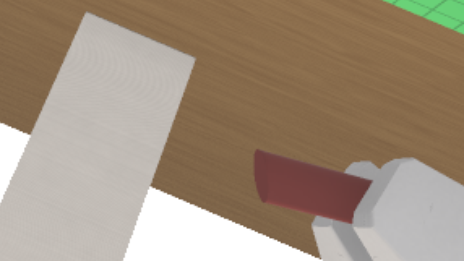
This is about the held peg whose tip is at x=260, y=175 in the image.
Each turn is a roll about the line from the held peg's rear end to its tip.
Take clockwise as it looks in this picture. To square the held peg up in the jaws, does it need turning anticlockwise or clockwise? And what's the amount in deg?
clockwise, 28.1 degrees
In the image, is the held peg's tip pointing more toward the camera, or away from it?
toward
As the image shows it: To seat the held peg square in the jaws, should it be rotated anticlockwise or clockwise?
clockwise
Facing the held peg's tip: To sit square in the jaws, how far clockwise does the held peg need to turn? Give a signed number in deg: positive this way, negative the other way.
28.1
